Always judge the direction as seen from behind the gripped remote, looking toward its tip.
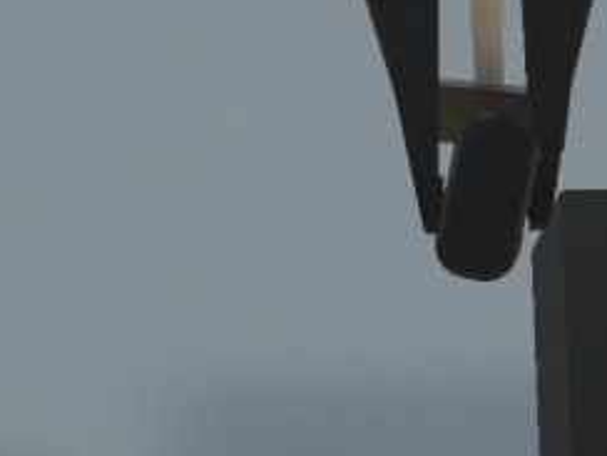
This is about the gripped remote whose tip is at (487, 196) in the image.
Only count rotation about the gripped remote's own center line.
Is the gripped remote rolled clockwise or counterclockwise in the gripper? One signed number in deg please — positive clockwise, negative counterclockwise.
-13

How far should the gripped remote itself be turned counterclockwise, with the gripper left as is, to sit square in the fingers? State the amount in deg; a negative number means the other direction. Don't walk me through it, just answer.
-13
